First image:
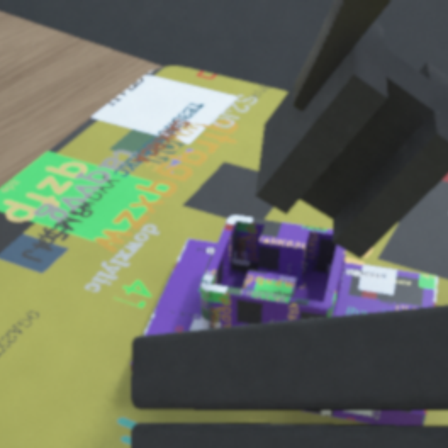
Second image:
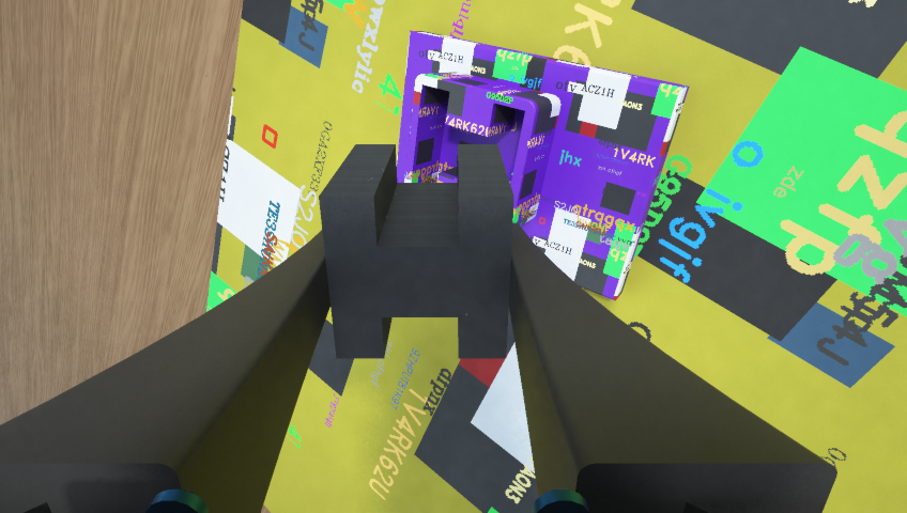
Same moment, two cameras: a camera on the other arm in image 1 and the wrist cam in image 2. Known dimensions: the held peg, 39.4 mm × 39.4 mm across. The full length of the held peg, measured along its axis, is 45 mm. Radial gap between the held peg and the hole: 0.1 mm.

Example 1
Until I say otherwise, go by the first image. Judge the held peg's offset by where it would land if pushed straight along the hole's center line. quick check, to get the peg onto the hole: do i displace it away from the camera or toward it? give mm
away from the camera, 9 mm
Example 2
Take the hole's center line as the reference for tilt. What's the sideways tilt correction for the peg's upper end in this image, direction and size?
Left, 32°
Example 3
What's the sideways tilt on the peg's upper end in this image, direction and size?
Right, 32°
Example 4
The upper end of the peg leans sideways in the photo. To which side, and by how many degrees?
Right, 32°
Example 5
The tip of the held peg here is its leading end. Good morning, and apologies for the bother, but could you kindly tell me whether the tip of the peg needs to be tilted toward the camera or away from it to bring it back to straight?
Toward
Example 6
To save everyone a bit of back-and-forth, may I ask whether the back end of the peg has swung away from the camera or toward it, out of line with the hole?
Toward
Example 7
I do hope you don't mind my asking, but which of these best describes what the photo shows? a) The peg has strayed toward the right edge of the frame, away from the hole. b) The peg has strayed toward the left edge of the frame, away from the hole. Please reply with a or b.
a
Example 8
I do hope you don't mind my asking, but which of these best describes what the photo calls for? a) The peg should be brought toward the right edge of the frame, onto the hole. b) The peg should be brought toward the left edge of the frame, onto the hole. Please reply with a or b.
b
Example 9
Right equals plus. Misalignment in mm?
10 mm
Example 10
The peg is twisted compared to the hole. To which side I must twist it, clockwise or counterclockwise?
Clockwise
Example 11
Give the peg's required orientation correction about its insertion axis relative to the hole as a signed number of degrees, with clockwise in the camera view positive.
9°
